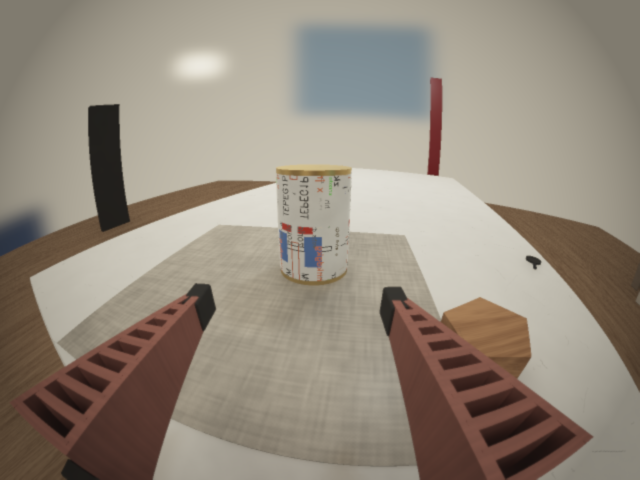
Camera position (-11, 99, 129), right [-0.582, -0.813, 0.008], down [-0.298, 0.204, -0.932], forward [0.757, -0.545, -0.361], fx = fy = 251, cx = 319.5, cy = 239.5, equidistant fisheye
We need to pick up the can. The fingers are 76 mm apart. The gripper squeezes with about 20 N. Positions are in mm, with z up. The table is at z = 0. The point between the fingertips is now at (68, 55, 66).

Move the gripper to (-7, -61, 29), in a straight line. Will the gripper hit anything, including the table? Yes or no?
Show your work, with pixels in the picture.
Path of the gripper's tip: (295, 301) to (510, 329)
Height above the table: 66 mm to 29 mm
After 93 mm, a finger hits the pentagonal block at (531, 357).
Answer: Yes

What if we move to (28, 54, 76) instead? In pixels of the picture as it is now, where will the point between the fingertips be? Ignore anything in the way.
(363, 334)

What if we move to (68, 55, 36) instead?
(297, 347)

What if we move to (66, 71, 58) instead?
(267, 331)

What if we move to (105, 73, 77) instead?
(228, 258)

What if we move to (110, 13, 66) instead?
(319, 248)

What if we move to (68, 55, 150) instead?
(290, 91)

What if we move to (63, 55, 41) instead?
(303, 347)

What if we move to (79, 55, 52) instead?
(285, 313)
